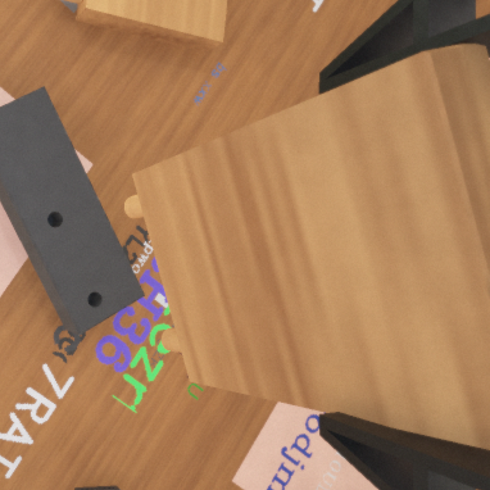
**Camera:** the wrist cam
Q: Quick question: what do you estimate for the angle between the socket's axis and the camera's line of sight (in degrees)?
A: 21
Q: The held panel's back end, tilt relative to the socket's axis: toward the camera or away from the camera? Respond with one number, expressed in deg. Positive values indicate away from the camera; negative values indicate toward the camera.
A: 5
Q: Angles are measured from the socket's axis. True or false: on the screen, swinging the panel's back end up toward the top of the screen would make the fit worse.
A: True
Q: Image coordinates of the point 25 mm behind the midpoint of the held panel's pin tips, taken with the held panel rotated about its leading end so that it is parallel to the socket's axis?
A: [211, 279]
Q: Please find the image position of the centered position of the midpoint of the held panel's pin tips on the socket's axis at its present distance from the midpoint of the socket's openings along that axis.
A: [168, 265]
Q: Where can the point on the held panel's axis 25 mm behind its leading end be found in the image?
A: [220, 268]
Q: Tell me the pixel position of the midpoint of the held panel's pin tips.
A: [151, 273]
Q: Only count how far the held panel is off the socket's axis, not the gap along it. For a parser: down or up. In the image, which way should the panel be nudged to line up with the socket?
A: up
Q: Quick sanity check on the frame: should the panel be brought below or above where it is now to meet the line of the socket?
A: Above
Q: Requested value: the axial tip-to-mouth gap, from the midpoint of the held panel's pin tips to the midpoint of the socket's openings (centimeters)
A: 6.75
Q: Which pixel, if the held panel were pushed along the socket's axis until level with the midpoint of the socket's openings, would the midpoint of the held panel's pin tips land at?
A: [62, 265]
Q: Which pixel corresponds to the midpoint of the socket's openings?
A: [75, 260]
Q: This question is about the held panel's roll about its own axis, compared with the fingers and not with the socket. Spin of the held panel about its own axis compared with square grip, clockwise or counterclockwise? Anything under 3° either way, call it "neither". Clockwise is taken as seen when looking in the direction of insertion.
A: Counterclockwise
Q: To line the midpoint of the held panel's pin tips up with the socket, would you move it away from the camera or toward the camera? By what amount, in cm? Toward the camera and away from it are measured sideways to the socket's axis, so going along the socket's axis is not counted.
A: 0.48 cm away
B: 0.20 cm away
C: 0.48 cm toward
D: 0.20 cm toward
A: A
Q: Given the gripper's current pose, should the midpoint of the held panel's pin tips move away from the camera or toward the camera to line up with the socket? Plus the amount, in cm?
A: 0.48 cm away
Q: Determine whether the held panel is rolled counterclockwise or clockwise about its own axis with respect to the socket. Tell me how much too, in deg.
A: 13° clockwise
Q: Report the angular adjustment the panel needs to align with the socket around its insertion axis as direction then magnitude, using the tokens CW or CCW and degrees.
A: CCW 13
